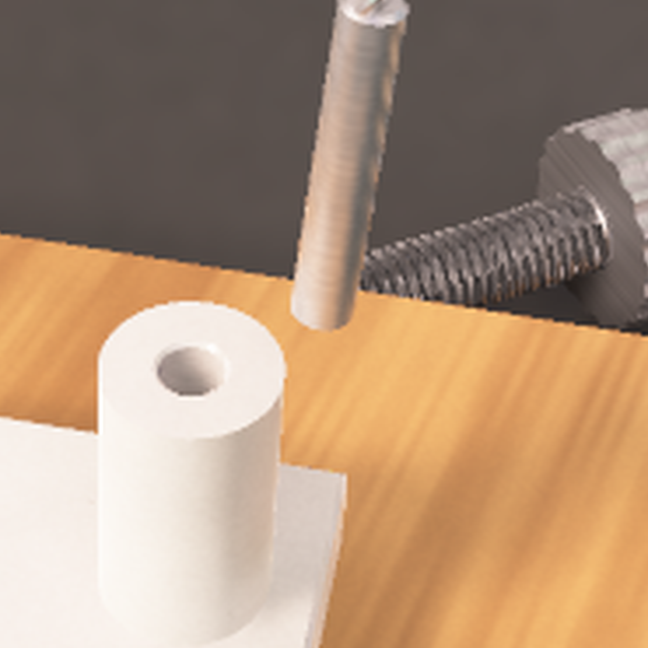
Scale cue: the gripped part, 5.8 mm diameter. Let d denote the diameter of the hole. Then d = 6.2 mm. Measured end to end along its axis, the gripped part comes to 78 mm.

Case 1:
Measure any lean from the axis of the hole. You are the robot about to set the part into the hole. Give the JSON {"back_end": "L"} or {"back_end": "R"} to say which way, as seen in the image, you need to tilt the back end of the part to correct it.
{"back_end": "L"}
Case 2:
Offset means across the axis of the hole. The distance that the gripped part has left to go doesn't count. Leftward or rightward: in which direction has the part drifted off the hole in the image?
Rightward
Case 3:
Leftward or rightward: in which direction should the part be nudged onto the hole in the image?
Leftward
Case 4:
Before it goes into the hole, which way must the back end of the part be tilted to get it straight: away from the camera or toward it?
The back end must be tilted 3° toward the camera.
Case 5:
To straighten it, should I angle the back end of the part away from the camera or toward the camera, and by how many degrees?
Toward the camera, 3 degrees
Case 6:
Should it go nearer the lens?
Yes
